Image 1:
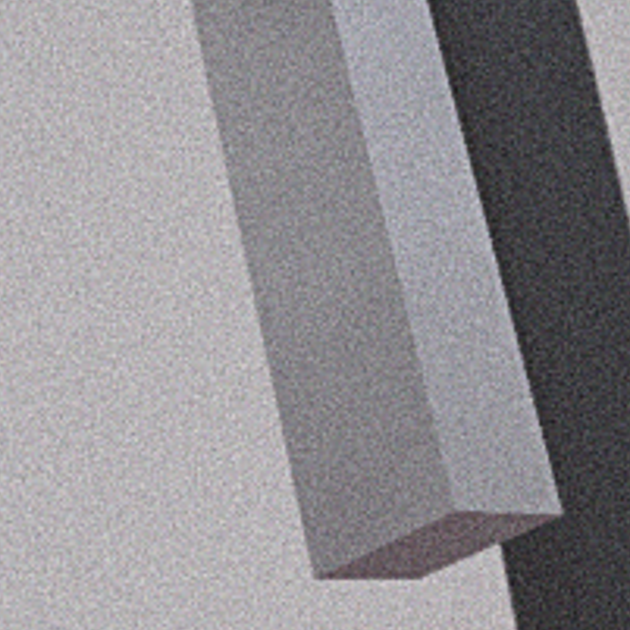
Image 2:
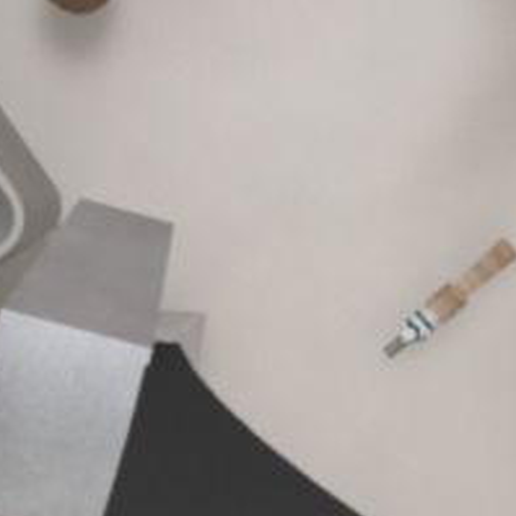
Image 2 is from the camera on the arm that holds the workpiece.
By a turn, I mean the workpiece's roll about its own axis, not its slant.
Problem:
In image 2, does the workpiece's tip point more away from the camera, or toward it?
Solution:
away
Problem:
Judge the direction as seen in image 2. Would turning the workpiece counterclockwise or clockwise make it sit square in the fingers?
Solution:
counterclockwise
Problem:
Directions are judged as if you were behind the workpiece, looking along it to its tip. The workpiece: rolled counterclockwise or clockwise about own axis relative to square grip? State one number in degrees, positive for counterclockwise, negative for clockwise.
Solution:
-14
